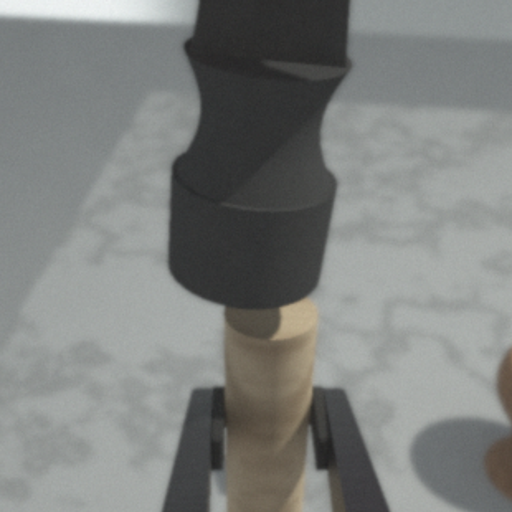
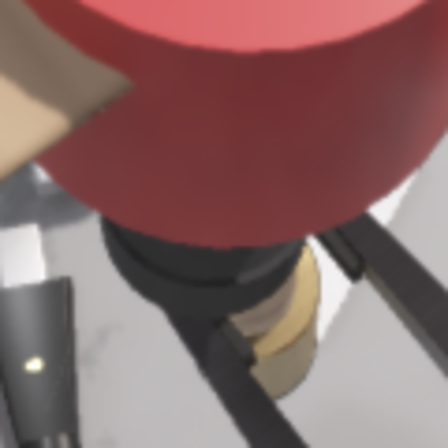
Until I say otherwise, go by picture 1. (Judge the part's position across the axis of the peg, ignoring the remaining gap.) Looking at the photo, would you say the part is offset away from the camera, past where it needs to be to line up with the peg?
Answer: No
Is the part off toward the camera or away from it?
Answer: toward
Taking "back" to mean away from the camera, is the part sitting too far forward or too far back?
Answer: too far forward
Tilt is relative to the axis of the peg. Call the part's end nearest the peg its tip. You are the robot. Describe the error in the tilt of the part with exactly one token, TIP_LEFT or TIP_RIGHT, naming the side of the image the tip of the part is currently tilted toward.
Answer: TIP_LEFT
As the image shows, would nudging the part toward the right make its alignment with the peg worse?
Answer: No
